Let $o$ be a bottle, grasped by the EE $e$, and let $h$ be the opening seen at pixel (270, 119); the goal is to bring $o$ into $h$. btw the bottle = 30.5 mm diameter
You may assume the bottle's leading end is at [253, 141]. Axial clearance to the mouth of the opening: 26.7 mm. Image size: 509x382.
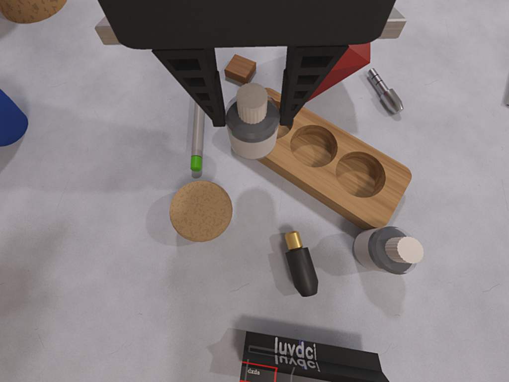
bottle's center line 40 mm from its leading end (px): [252, 100]
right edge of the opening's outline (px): [293, 120]
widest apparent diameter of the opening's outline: 45 px
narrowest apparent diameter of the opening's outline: 39 px
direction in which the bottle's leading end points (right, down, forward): [0.01, 0.27, 0.96]
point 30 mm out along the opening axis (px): [273, 93]
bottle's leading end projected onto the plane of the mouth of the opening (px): [253, 157]

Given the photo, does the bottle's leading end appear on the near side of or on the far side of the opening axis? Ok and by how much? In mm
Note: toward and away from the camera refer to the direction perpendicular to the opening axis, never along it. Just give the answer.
near side, 37 mm

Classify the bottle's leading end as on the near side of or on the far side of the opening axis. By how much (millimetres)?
near side, 37 mm

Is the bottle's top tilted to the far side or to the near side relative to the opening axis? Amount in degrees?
0.0 degrees
